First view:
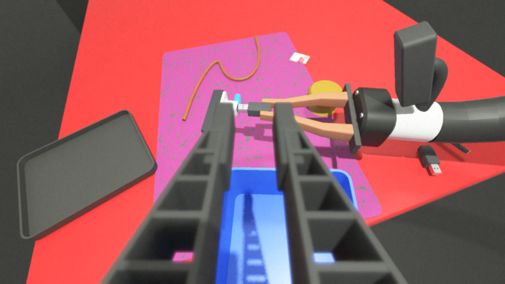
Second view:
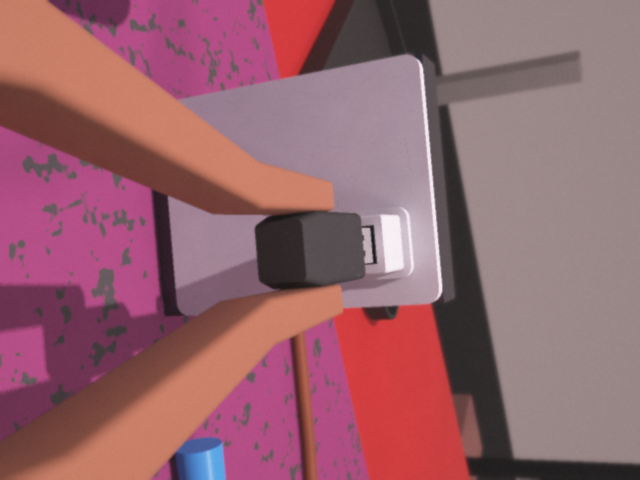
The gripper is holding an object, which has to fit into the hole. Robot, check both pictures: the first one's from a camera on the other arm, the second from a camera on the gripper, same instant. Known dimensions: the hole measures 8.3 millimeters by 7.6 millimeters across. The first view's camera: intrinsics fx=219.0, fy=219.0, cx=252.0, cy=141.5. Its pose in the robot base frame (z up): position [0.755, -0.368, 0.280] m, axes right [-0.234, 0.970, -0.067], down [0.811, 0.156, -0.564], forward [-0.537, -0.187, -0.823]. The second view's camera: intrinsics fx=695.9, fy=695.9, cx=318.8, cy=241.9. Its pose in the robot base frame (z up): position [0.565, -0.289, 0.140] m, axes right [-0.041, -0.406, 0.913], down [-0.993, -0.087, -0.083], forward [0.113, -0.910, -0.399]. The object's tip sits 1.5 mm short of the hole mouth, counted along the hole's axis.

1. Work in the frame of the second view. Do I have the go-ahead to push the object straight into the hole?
Yes. It's lined up and straight, so push it straight in.
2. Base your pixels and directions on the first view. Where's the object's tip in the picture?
(238, 108)
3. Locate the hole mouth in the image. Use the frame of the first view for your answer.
(237, 108)
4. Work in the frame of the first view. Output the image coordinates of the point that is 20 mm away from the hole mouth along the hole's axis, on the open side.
(253, 109)
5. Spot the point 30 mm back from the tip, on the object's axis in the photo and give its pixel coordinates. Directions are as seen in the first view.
(263, 109)
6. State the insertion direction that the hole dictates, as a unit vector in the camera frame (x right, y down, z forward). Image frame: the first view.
[-0.99, -0.06, 0.12]
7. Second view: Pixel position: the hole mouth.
(358, 245)
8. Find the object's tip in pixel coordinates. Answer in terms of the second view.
(357, 246)
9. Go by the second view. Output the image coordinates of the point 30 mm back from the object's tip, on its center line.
(302, 250)
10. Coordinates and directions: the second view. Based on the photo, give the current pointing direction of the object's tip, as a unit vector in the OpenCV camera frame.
[0.40, -0.02, 0.91]
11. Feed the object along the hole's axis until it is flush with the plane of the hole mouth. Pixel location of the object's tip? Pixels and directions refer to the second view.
(359, 246)
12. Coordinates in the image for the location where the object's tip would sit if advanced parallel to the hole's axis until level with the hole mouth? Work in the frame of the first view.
(237, 108)
